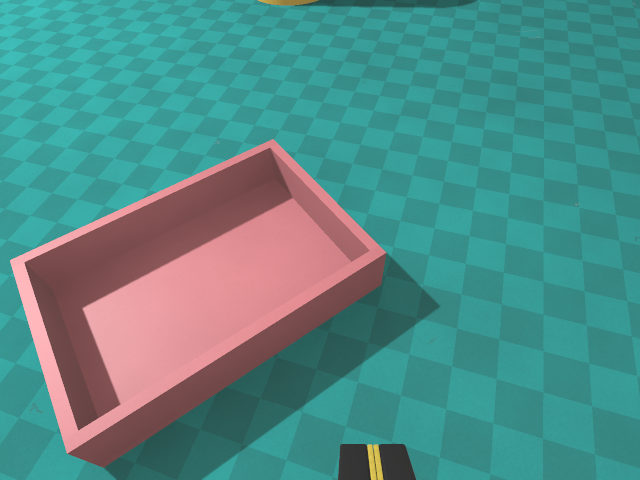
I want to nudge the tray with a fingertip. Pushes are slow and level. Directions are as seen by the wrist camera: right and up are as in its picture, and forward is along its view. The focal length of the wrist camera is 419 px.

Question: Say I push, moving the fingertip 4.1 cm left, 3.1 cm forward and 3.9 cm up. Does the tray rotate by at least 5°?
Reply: No.

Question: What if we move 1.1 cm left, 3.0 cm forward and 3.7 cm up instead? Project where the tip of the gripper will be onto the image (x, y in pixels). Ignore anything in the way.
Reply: (329, 318)

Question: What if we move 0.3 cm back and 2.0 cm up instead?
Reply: (373, 408)
